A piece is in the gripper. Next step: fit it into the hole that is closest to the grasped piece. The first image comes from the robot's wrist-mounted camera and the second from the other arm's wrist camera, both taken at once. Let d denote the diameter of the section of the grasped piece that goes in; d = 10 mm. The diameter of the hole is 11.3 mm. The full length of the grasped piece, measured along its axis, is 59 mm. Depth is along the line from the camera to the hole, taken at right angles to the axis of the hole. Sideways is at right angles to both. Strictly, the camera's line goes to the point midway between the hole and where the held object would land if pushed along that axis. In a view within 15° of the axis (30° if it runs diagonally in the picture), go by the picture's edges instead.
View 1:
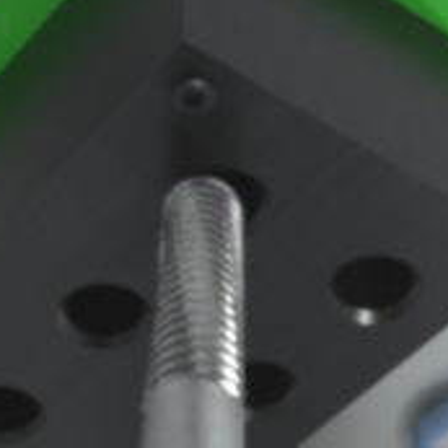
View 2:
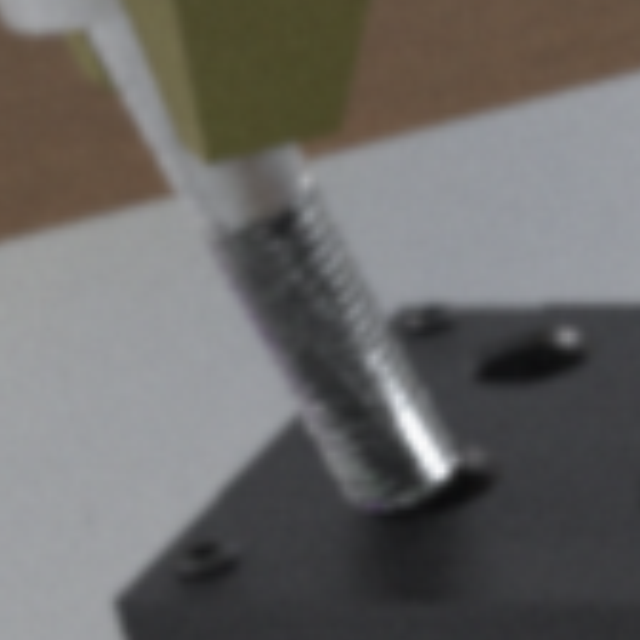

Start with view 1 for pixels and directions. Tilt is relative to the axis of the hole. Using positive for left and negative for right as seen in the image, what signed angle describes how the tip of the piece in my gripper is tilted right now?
-3°
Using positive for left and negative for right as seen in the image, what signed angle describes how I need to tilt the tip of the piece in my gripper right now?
3°
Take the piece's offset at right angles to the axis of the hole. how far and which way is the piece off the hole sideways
2.3 mm left
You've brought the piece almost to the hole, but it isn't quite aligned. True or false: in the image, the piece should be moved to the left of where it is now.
False
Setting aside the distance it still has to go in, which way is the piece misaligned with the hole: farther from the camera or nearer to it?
Nearer
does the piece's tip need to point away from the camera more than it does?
no
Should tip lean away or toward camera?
toward
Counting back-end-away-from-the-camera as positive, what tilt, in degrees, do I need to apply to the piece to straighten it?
14 degrees
